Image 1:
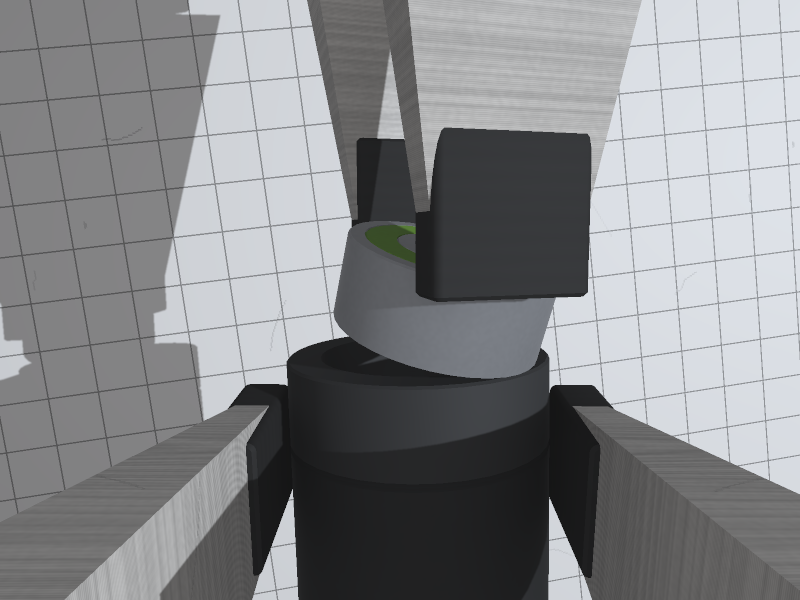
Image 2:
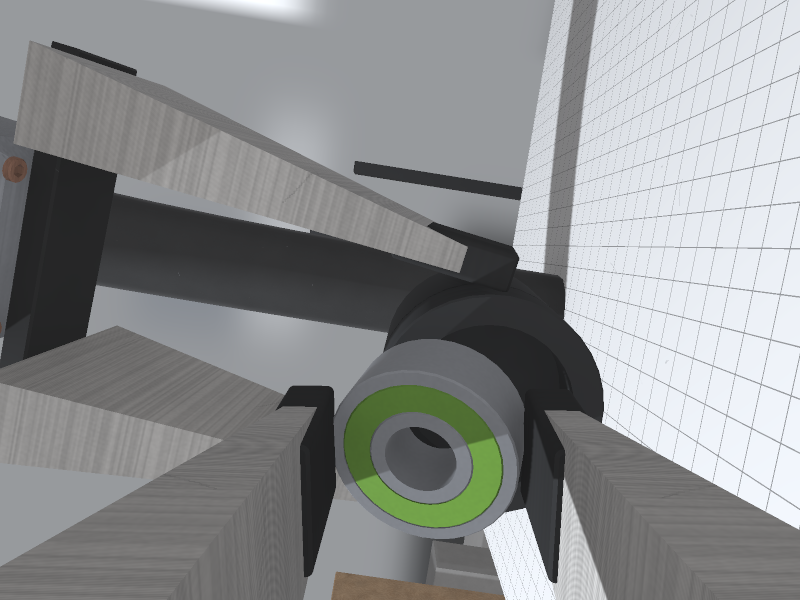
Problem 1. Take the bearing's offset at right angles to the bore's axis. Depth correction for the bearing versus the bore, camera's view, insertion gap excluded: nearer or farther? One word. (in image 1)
farther
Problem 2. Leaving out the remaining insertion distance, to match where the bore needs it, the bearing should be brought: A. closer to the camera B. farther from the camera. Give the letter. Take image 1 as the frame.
B
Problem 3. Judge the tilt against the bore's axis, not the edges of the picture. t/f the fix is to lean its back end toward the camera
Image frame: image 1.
false
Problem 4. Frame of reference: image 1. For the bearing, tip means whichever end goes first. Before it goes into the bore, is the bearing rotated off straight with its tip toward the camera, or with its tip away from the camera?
It's rotated with its tip away from the camera.
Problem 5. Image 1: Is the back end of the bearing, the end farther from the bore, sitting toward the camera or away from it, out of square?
Toward the camera
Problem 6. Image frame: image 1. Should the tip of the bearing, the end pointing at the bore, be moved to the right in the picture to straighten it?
Yes
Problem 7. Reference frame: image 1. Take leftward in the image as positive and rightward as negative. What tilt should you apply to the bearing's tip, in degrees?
-14°
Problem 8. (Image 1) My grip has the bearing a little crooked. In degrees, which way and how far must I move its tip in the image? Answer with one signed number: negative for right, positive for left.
-14°
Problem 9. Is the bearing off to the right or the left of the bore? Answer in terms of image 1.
It's off to the right.
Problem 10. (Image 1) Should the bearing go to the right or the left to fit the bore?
It should go to the left.
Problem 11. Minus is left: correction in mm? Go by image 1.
-3.1 mm
